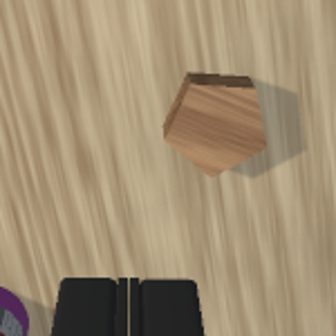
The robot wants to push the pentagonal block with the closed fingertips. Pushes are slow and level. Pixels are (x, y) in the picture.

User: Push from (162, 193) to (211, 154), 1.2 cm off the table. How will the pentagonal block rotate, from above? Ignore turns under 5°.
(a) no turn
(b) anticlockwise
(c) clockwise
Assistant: b

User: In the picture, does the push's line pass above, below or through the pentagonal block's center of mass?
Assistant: Below it

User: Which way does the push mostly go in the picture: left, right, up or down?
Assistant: right
